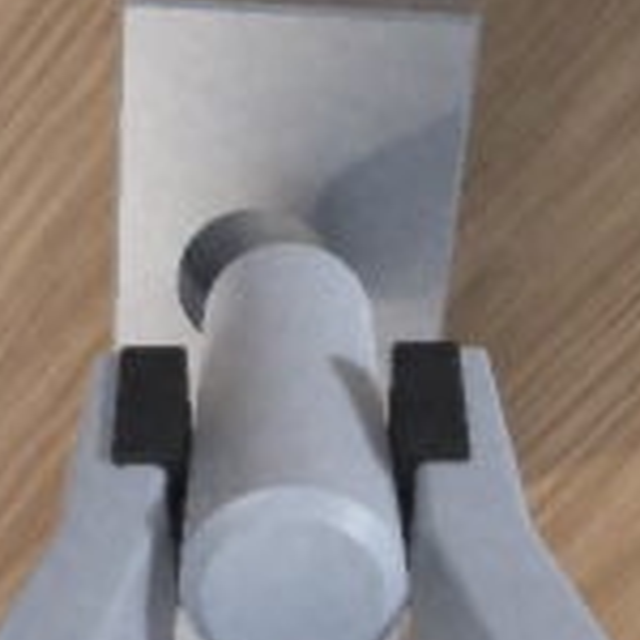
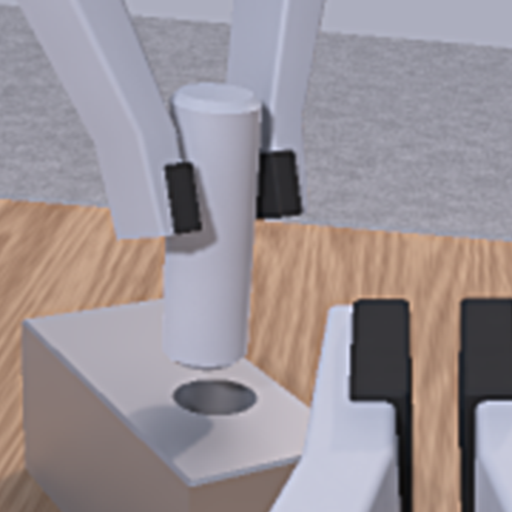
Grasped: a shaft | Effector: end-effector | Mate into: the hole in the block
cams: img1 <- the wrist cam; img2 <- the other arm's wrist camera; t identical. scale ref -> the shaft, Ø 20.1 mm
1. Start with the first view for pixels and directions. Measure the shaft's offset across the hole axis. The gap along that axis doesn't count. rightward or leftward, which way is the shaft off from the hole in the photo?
rightward
